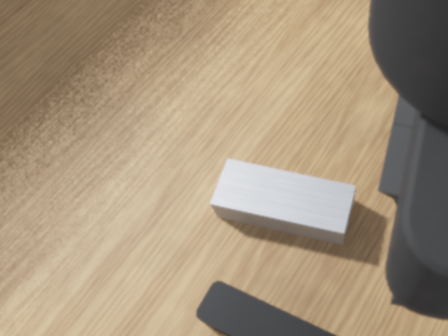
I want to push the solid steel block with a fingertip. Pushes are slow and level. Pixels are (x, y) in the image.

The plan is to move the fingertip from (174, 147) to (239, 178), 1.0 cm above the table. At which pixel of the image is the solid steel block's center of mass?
(285, 201)

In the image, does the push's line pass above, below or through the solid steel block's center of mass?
Through it

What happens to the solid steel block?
It slides along with almost no turn.
